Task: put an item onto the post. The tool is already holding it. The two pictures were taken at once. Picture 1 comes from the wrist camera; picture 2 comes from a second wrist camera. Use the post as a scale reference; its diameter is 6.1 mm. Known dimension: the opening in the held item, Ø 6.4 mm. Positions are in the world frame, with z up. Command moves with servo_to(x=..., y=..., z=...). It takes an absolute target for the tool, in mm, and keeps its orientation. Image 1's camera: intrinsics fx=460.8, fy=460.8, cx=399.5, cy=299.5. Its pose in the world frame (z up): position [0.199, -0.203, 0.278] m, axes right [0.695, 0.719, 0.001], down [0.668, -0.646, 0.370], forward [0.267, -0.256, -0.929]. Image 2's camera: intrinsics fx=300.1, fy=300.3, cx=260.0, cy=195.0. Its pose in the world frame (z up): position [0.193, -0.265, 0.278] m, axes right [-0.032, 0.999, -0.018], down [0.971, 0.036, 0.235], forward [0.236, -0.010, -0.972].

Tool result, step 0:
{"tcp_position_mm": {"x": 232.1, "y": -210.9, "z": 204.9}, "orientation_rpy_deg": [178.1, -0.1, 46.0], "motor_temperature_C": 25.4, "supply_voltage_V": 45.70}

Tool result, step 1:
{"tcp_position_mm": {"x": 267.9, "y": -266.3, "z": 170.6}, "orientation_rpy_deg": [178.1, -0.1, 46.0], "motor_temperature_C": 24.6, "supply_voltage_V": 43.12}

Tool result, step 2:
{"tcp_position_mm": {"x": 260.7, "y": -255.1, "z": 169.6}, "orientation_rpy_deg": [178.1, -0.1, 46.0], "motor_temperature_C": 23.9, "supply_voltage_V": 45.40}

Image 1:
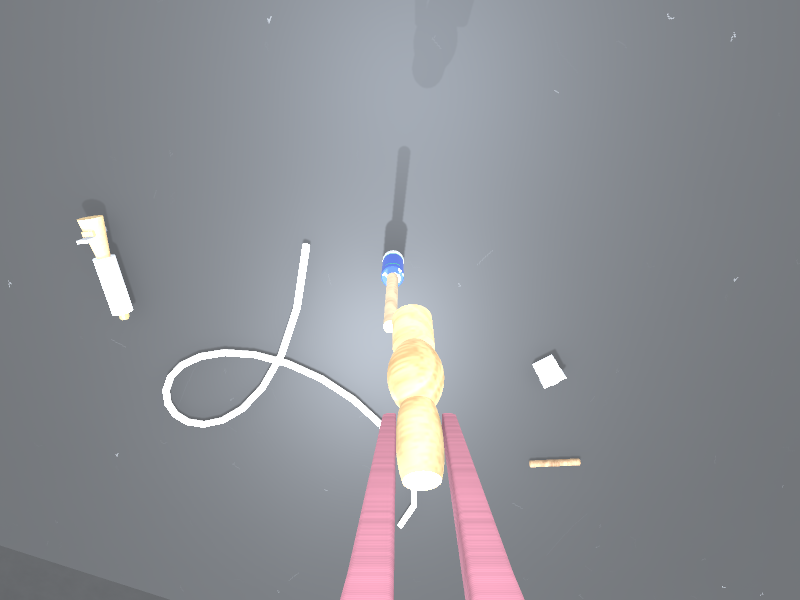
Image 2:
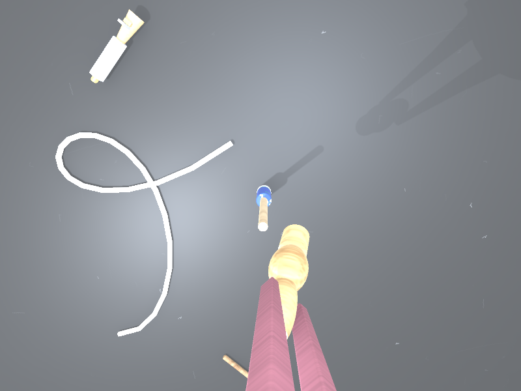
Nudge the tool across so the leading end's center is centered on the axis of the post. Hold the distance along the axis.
servo_to(x=266.8, y=-272.7, z=169.6)

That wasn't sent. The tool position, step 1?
{"x": 267.9, "y": -266.3, "z": 170.6}
